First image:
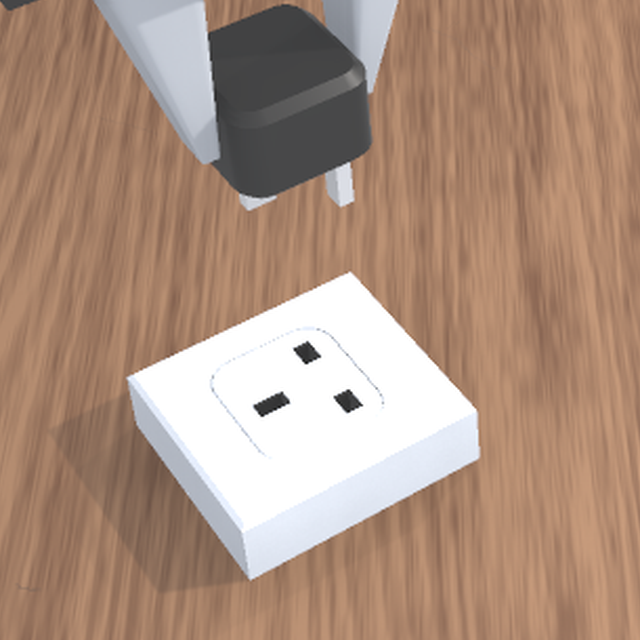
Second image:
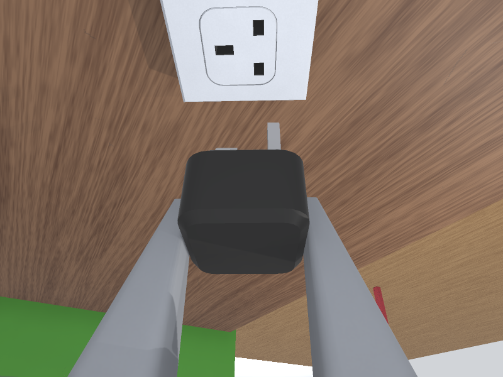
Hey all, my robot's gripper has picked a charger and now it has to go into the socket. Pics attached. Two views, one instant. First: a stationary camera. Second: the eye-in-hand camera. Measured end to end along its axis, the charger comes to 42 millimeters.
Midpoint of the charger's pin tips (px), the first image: (285, 189)
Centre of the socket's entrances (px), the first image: (296, 392)
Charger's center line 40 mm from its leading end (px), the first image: (268, 61)
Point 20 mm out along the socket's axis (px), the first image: (289, 338)
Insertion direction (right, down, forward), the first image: [0.02, 0.79, 0.62]
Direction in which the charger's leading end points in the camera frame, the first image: [0.02, 0.79, 0.62]
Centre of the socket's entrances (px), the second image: (239, 50)
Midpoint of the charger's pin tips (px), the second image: (246, 150)
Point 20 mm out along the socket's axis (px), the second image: (238, 74)
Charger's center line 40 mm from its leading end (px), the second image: (245, 247)
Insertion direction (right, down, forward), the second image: [0.01, -0.80, 0.60]
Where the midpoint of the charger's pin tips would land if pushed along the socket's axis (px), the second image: (248, 48)
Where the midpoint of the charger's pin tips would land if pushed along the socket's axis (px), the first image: (310, 383)

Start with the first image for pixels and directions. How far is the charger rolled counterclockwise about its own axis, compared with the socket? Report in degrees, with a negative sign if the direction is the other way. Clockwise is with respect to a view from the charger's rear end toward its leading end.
0

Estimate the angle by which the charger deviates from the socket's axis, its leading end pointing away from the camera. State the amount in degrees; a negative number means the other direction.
0

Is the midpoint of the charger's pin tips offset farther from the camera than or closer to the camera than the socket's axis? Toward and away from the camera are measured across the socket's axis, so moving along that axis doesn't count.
Farther
